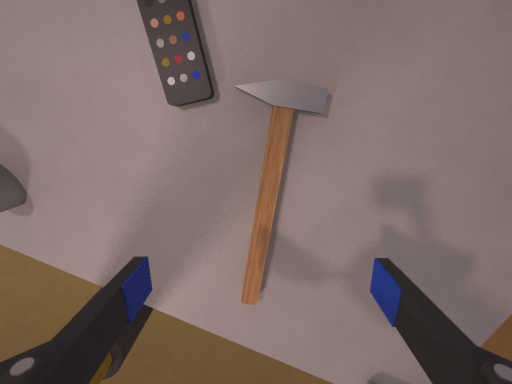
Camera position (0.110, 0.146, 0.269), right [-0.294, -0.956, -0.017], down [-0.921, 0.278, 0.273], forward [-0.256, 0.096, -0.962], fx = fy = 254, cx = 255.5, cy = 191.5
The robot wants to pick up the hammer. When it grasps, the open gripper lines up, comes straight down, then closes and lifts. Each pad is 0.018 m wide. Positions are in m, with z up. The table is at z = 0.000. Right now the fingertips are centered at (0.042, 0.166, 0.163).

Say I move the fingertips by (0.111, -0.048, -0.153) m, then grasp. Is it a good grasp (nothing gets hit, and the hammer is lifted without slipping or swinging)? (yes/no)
no

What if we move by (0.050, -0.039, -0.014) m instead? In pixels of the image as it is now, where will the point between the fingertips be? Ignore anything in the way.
(309, 145)

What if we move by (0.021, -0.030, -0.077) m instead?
(291, 179)

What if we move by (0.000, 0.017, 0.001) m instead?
(227, 283)

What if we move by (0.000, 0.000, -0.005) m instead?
(260, 268)
